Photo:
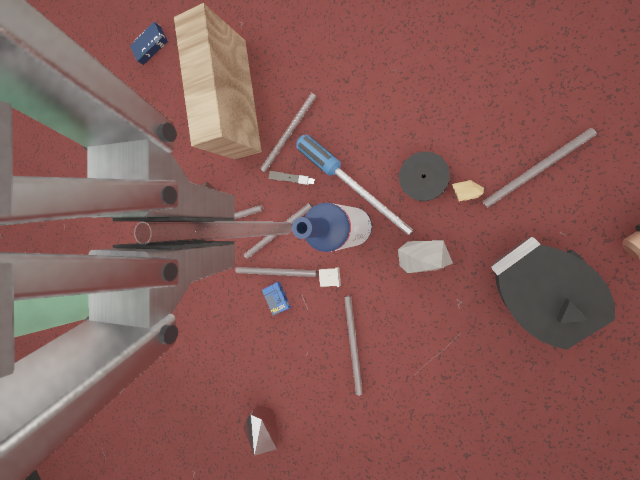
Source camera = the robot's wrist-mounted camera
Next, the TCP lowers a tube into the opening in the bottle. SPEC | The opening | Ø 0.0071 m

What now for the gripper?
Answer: Shift the tube 3 mm farther from the camera. Then push it straight in.
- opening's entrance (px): (301, 227)
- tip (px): (286, 228)
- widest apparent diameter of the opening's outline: 12 px
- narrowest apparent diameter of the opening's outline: 11 px
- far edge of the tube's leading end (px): (281, 228)
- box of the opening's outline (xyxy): [296, 221, 307, 233]
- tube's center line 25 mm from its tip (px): (260, 228)
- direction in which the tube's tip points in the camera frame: [0.36, -0.01, 0.93]
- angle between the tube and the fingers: 0°
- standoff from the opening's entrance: 27 mm
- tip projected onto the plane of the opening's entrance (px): (307, 227)
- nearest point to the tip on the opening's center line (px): (280, 228)
